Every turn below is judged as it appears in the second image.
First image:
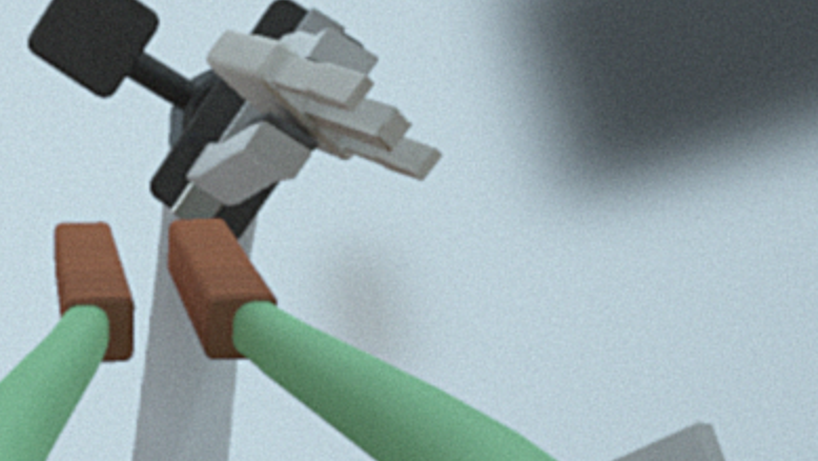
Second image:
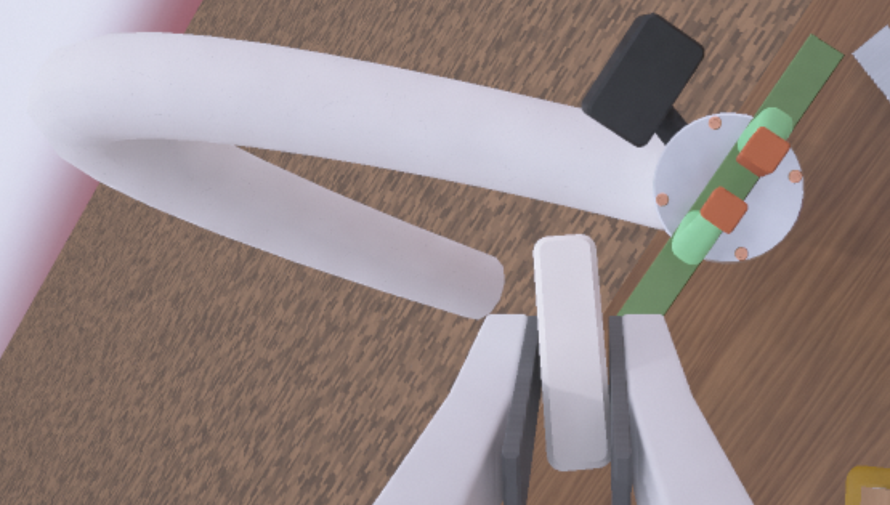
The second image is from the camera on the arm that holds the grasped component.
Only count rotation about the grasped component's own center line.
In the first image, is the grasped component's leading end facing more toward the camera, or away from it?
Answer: toward
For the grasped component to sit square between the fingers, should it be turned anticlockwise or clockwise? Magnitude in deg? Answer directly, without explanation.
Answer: clockwise, 5°
